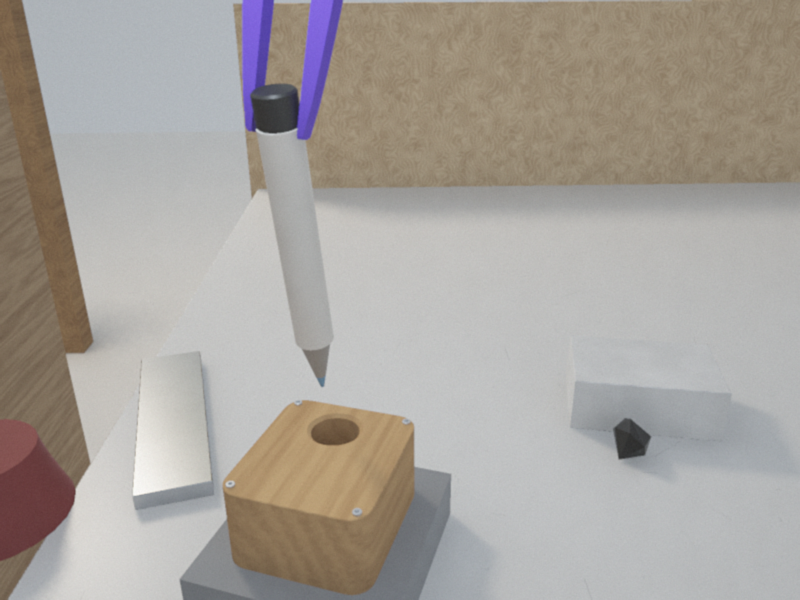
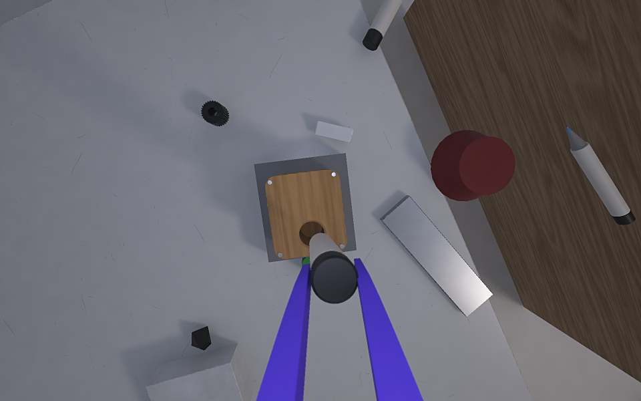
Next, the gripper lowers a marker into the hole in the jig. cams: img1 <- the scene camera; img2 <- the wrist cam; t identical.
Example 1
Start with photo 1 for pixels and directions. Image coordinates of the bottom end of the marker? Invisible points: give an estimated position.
(322, 386)
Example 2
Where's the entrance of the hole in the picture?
(335, 428)
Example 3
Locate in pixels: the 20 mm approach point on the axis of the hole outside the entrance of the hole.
(333, 394)
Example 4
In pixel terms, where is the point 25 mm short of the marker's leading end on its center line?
(315, 345)
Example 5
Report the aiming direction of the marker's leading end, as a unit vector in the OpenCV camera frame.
[0.07, 0.84, 0.54]
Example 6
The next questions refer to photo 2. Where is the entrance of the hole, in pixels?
(311, 234)
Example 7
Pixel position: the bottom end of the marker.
(319, 240)
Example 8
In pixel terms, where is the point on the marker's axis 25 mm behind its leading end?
(320, 244)
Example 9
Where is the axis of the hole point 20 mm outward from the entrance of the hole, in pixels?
(312, 239)
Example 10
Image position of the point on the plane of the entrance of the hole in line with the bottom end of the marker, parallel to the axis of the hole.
(318, 234)
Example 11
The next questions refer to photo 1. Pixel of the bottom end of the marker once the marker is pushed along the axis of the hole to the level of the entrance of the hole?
(324, 425)
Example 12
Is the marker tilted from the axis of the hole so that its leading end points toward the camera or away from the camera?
Away
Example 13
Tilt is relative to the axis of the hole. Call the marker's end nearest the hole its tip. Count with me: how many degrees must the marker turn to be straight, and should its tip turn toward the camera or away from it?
8 degrees, toward the camera.
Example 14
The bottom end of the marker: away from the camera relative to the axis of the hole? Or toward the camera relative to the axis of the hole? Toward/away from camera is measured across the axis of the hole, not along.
Away
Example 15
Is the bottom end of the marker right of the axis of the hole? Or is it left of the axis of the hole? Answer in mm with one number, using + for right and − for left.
-5.1
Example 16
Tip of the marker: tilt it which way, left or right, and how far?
5° to the left
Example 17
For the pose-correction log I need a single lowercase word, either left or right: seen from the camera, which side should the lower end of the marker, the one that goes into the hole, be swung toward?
left
